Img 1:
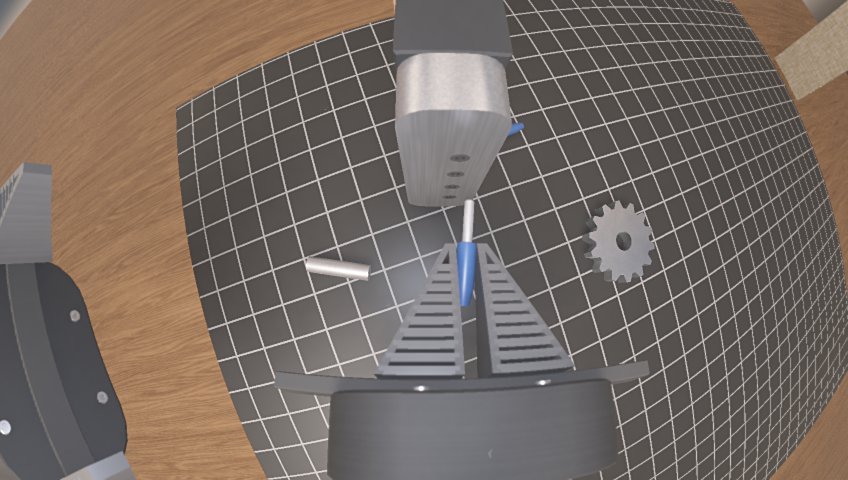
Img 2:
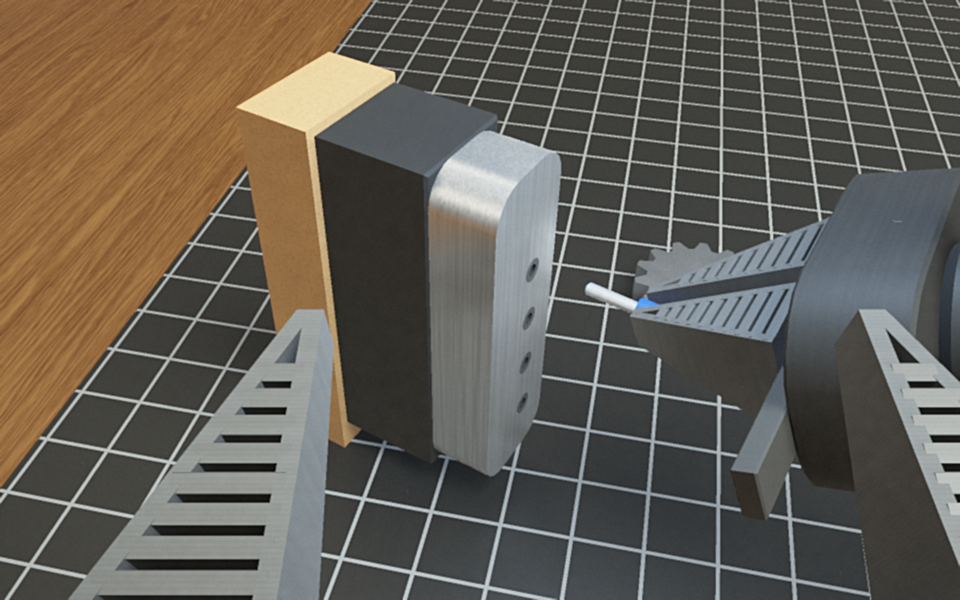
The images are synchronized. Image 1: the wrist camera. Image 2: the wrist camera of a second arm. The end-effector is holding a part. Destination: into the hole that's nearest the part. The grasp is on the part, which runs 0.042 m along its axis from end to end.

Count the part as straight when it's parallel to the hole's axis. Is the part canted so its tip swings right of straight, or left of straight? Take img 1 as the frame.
Right
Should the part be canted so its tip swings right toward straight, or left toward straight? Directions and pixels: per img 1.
Left
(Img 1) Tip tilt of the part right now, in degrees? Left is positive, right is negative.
-5°
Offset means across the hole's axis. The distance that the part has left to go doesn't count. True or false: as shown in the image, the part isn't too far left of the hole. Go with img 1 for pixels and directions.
True
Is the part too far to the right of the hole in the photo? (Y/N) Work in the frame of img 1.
Y
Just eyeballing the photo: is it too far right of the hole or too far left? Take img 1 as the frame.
It's too far right.
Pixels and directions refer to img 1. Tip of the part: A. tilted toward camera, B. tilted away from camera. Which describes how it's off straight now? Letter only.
B
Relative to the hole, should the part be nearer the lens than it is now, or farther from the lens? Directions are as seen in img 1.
Nearer
